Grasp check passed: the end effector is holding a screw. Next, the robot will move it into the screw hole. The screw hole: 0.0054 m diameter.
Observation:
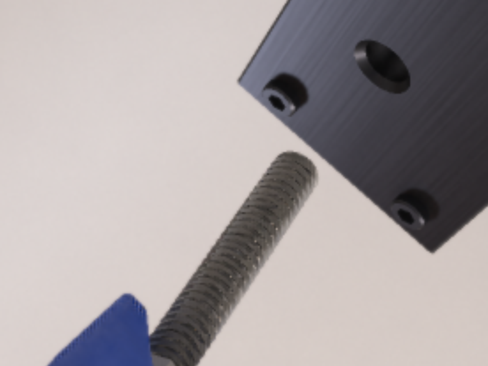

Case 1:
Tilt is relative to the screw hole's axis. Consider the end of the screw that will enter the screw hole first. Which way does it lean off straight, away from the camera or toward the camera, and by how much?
Away from the camera, 21°
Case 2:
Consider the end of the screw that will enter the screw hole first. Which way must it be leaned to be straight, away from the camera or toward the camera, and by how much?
Toward the camera, 21°
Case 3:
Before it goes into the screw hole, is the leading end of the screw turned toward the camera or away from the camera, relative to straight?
away
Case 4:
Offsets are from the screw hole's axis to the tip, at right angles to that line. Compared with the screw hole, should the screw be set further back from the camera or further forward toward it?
Further back
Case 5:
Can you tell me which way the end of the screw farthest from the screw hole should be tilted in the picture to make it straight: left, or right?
Left
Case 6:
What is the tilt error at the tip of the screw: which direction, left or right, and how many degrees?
Left, 5°
